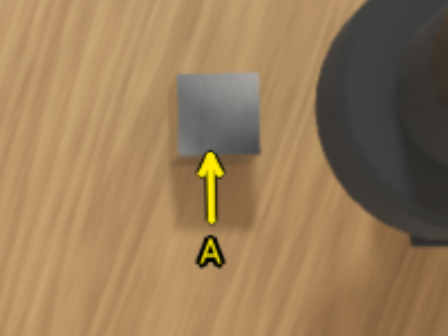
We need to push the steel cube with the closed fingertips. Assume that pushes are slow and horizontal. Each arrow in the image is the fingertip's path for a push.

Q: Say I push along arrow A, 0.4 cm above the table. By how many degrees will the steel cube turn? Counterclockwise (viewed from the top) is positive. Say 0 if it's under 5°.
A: 0
